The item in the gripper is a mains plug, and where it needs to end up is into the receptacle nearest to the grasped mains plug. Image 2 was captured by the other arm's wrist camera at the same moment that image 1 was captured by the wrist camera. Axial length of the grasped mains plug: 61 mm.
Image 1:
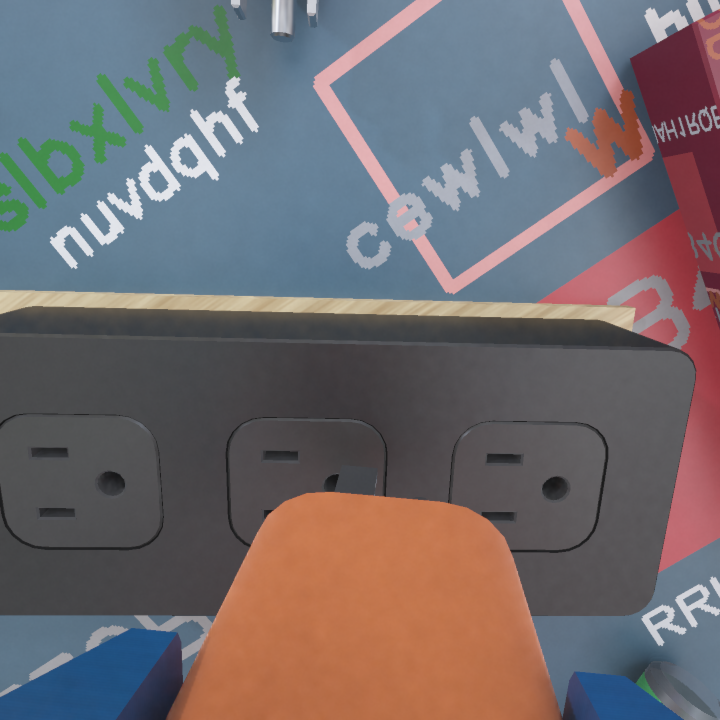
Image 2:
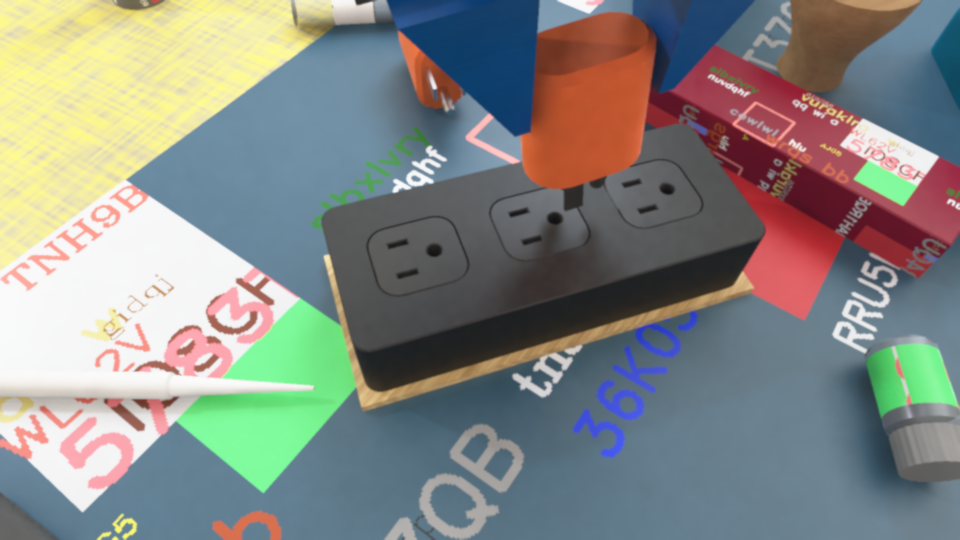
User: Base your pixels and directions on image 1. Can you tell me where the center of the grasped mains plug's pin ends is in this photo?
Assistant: (386, 504)
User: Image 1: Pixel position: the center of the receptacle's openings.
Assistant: (306, 486)
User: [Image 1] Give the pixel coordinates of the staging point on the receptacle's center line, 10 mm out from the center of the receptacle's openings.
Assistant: (303, 513)
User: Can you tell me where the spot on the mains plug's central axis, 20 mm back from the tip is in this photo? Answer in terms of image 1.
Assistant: (380, 576)
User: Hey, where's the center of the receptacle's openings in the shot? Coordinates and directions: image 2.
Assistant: (539, 222)
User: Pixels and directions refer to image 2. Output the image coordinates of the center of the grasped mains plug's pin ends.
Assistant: (580, 189)
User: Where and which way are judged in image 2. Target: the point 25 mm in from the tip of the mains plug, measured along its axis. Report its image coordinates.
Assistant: (582, 137)
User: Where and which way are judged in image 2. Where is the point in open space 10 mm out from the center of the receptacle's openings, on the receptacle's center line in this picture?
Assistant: (541, 203)
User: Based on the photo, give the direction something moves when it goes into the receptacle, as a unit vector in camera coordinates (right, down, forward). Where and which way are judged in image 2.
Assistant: [-0.01, 0.56, 0.83]
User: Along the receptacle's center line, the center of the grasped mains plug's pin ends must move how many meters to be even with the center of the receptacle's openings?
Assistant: 0.0099 m
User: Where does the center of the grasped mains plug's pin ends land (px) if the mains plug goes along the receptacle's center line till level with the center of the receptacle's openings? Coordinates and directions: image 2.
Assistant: (576, 207)
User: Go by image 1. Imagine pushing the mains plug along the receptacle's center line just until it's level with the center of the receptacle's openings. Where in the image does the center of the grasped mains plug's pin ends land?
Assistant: (382, 478)
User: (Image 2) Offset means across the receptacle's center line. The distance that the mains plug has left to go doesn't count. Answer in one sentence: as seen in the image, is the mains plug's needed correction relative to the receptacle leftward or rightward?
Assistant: Its needed correction is leftward.
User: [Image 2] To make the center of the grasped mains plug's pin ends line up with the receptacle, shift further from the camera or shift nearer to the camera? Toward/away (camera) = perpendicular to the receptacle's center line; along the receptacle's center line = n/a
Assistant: nearer
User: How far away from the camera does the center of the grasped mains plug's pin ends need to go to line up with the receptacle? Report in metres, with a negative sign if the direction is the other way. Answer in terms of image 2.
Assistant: -0.0091
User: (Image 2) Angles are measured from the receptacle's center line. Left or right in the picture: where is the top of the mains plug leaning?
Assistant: Left
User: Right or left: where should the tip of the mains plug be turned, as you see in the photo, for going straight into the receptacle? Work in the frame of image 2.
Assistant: left
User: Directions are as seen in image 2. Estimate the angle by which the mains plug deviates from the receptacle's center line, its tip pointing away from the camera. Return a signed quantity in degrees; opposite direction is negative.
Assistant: 4
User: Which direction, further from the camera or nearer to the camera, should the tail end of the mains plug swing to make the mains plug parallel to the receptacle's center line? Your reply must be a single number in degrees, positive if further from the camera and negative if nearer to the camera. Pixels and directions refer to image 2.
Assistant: 4
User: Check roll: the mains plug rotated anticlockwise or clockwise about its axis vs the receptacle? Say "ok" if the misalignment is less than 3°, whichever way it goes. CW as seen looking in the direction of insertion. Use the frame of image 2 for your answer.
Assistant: ok
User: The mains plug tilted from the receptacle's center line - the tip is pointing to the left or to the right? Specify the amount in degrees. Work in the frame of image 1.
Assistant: right, 7°
